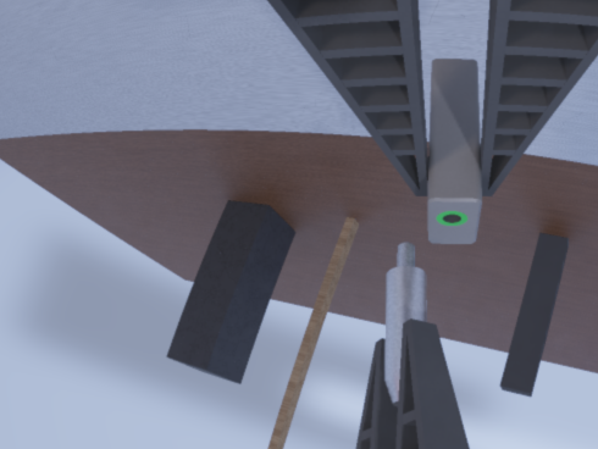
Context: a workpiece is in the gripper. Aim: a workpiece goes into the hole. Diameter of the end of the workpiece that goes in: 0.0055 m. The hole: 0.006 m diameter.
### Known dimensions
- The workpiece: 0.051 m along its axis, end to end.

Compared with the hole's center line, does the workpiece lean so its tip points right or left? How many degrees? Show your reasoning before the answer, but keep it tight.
Tip at [406, 245]
20 mm back along its center line: [406, 302]
If it were straight, that would be at [404, 304]
The difference has a component of 2.1 px right
At about 3.31 px/mm, that's 2.1 / 3.31 = 0.6 mm
Its rear end leans asin(0.6 / 20) = 2° that way, so its tip points left
Final answer: 2 deg left
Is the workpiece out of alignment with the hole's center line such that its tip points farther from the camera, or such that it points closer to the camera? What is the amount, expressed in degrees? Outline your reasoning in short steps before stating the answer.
If it were straight, the workpiece would be seen about 65° from end-on
It's seen about 58° from end-on
Its rear end leans 65 - 58 = 7° closer to the camera, so its tip points farther from the camera
Final answer: 7 deg farther
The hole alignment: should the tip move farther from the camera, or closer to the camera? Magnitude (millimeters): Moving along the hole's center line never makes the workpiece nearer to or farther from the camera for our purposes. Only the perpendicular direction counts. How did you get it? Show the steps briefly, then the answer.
Tip at [406, 245], hole at [452, 218]
Gap along the axis ≈ 6.9 mm
Pushed straight in, it lands at [407, 226]
Its miss has a component of 8.2 px farther from the camera
Scale that way ≈ 1.47 px/mm
Offset = 8.2 / 1.47 = 5.6 mm
Final answer: 5.6 mm closer
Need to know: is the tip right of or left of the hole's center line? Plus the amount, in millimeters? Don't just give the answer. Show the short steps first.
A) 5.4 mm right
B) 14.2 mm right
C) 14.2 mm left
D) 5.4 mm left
Tip at [406, 245], hole at [452, 218]
Gap along the axis ≈ 6.9 mm
Pushed straight in, it lands at [407, 226]
Its miss has a component of 44.9 px left
Scale that way ≈ 3.17 px/mm
Offset = 44.9 / 3.17 = 14.2 mm
Final answer: C
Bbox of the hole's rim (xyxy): [442, 214, 461, 223]
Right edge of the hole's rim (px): [461, 218]
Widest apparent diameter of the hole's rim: 19 px
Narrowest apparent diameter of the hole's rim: 9 px
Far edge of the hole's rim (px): [451, 223]
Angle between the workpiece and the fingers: 0 deg
